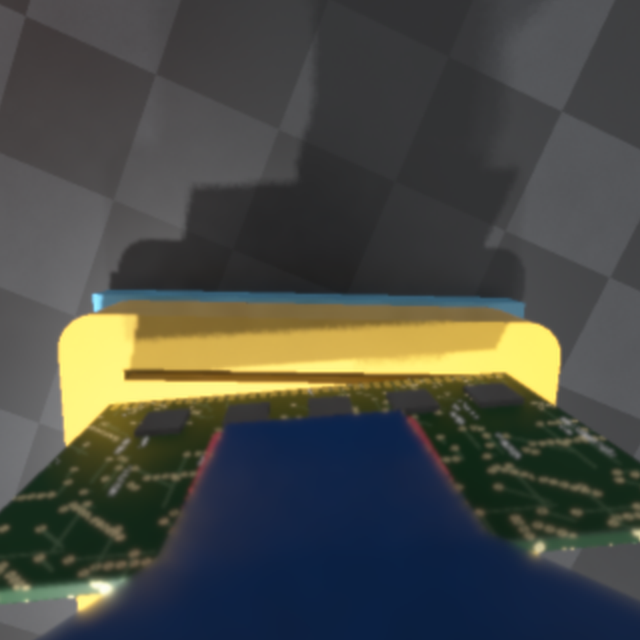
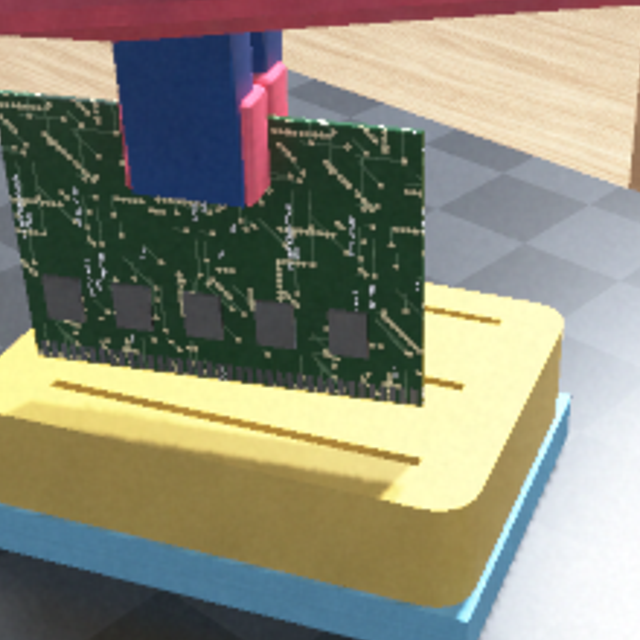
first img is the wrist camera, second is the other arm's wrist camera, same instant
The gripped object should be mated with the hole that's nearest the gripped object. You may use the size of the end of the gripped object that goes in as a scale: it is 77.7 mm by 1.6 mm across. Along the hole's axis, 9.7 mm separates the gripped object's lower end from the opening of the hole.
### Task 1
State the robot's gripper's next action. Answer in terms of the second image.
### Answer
Roll the gripped object 5 deg clockwise, as seen from its back end. Then slide it straight in.
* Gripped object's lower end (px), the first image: [310, 391]
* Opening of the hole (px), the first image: [309, 377]
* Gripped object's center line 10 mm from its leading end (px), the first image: [312, 407]
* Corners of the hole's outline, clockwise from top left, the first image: [126, 368], [486, 374], [485, 385], [127, 380]
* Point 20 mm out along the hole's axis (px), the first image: [311, 408]
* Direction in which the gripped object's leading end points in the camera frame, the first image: [-0.06, -0.21, 0.98]
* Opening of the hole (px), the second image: [229, 421]
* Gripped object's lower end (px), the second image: [226, 379]
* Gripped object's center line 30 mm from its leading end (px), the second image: [213, 240]
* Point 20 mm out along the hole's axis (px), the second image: [223, 334]
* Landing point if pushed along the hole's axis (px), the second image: [229, 421]
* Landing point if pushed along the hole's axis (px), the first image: [309, 377]
